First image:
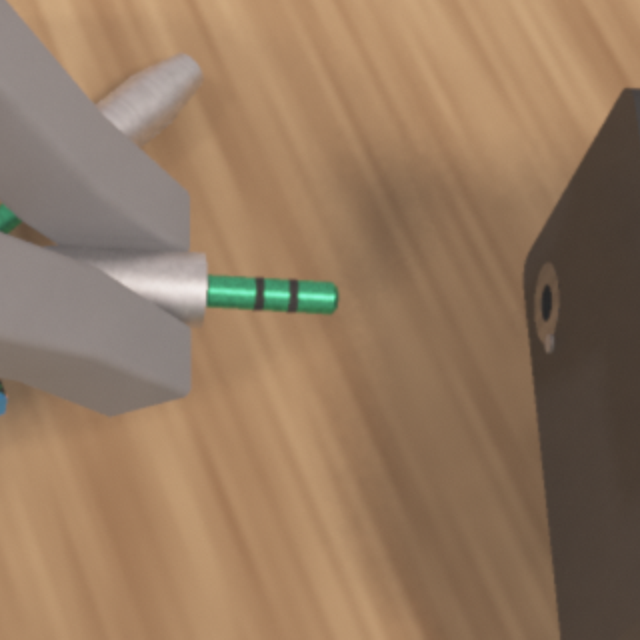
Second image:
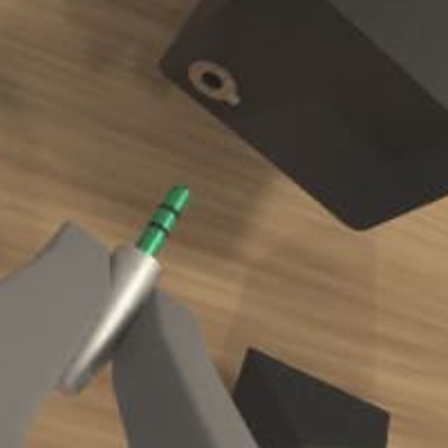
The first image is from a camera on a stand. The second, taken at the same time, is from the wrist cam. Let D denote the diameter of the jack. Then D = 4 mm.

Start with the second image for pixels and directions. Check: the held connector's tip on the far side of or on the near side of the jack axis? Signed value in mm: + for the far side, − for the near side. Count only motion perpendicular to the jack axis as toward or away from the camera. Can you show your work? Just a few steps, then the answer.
The second image: tip at (182,190), jack at (212,80)
The first image: tip at (336,298), jack at (547,303)
Let g be the gap along the axis, d the offset away from the second image's camera, and s the offset to the right in the second image
s ≈ 5.0 mm
In the second image it looks 16.5 mm out along the axis: 0.8 g + 0.6 d - 0.01 s = 16.5
In the first image it looks 1.0 mm across the axis (down is positive): 0.67 d + 0.74 s = 1.0
Solving: g = 23.7 mm, d = -4.0 mm
Answer: -4.0
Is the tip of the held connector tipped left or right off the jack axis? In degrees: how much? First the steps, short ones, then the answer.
Tip at (182,190)
30 mm back along its center line: (83,350)
If it were straight, that would be at (87,350)
The difference has a component of 3.5 px left
At about 7.17 px/mm, that's 3.5 / 7.17 = 0.5 mm
Its back end leans asin(0.5 / 30) = 1° that way, so its tip points right
Answer: 1 degree right
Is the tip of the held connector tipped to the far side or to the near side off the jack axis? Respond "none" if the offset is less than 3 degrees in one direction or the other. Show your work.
If it were straight, the held connector would be seen about 59° from end-on
It's seen about 61° from end-on
Its back end leans 61 - 59 = 2° to the far side, so its tip points to the near side
Answer: none
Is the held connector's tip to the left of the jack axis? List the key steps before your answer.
Tip at (182,190), jack at (212,80)
Gap along the axis ≈ 23.8 mm
Pushed straight in, it lands at (245,83)
Its miss has a component of 30.1 px right
Scale that way ≈ 6.05 px/mm
Offset = 30.1 / 6.05 = 5.0 mm
Answer: No
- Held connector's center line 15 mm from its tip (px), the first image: (193,290)
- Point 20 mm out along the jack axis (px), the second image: (158,167)
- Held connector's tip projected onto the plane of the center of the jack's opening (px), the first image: (564,313)
